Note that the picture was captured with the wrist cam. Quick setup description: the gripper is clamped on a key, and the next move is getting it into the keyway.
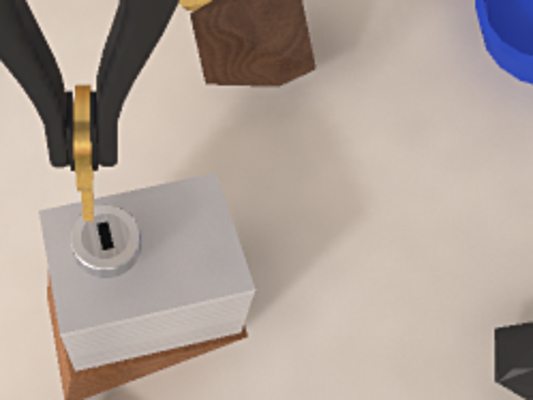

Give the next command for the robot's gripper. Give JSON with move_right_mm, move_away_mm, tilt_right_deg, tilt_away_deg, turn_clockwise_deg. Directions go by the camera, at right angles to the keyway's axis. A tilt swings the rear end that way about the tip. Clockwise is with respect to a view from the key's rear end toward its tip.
{"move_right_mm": 3.5, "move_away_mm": 1.1, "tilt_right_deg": -4, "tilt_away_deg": -13, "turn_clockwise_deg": -11}
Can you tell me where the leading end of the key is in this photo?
(89, 217)
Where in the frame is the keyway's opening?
(105, 235)
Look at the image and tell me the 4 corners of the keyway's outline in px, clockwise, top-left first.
(96, 223), (108, 221), (114, 248), (102, 250)
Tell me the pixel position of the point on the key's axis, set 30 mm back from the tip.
(84, 136)
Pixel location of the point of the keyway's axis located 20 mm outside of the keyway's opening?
(100, 204)
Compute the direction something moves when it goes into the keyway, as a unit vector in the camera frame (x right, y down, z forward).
[0.05, 0.53, 0.85]
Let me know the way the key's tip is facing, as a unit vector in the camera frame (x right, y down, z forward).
[0.01, 0.71, 0.70]
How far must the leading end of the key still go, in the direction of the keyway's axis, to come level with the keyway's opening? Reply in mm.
16 mm
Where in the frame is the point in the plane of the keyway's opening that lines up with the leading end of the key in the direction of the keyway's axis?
(93, 241)
